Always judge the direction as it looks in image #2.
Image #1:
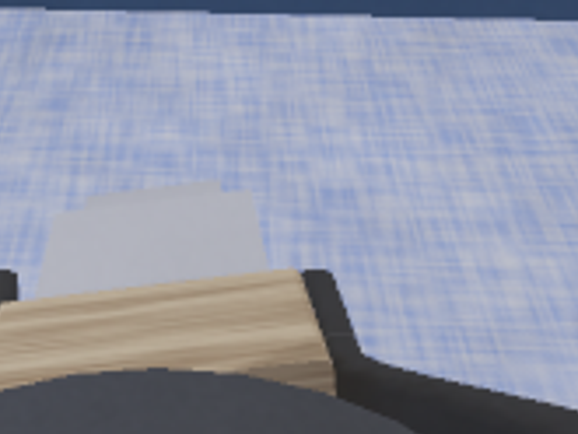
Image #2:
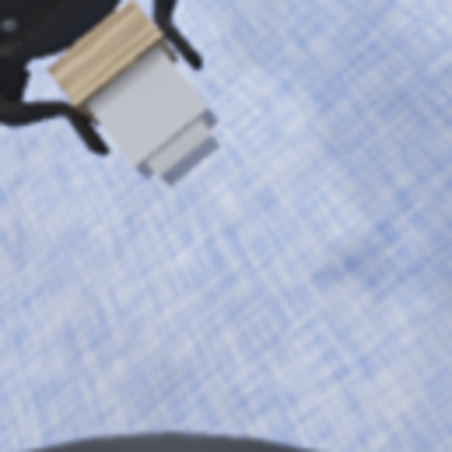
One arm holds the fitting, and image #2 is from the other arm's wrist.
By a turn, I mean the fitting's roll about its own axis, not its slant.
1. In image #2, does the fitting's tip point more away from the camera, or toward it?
Toward
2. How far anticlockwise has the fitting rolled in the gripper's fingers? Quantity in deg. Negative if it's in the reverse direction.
-7.8
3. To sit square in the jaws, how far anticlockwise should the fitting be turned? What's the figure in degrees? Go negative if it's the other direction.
7.8
